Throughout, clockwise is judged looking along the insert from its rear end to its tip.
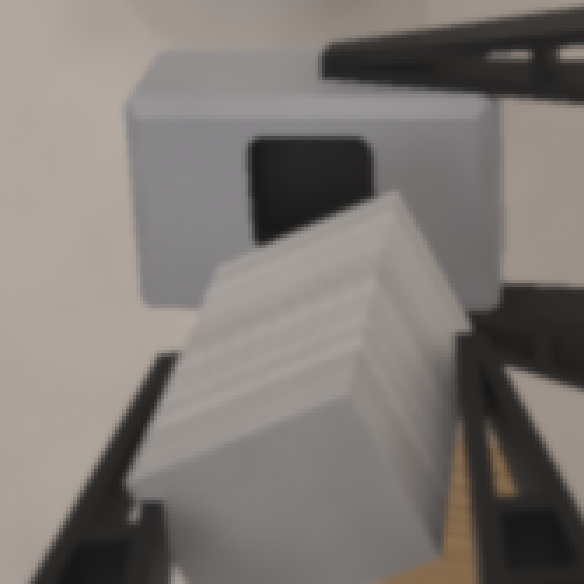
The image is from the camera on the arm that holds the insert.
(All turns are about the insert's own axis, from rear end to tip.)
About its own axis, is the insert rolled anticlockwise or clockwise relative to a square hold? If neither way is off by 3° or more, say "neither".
anticlockwise
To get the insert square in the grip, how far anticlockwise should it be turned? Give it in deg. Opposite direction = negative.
-24.5
